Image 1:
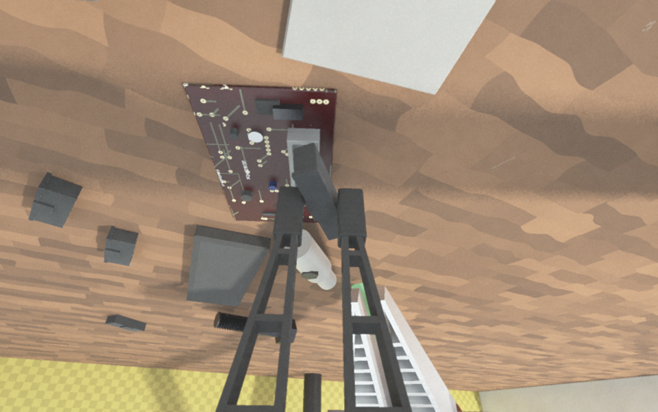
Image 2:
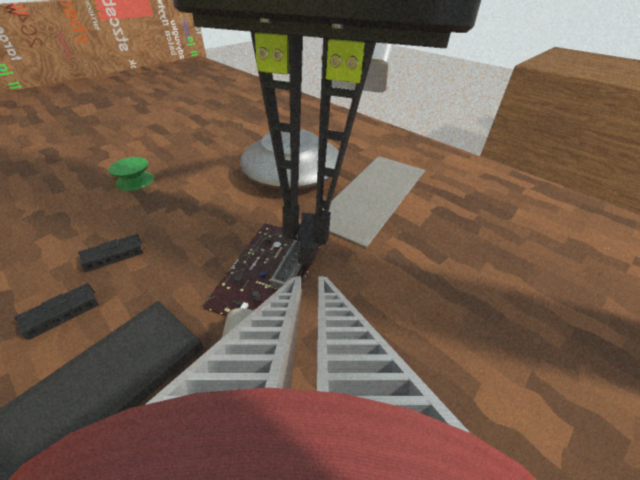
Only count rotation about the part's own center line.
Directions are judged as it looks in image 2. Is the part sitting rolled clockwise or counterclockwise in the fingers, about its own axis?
Counterclockwise
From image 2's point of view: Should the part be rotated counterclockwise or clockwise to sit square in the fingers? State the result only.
Clockwise
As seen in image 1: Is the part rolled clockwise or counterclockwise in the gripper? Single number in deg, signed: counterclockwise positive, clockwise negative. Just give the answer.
20
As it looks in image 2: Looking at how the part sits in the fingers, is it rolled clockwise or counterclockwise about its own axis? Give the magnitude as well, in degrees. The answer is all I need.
Counterclockwise, 20 deg
